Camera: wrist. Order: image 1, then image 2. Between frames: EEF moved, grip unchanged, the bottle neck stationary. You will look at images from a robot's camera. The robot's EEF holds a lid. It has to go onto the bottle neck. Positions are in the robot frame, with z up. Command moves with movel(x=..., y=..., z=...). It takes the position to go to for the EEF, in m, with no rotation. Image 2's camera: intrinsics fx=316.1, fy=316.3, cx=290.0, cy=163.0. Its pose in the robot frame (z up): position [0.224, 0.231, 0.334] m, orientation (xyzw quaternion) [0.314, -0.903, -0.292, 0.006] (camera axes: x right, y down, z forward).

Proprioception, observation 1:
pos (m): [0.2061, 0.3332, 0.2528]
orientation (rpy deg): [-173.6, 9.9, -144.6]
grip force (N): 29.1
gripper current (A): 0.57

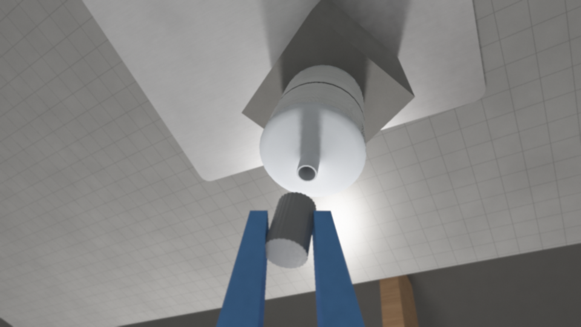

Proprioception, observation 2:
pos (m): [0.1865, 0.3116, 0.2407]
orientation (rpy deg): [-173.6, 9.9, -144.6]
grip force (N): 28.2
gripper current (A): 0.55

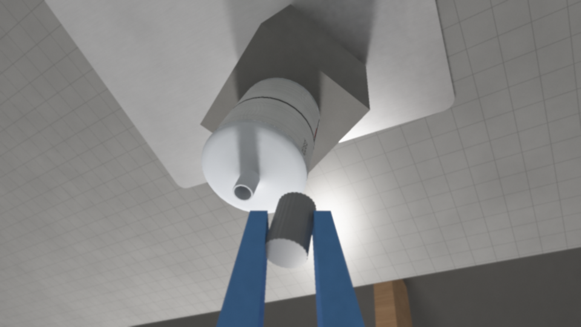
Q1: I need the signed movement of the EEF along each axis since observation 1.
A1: [-0.0196, -0.0216, -0.0121]

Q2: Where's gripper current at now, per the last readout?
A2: 0.55 A
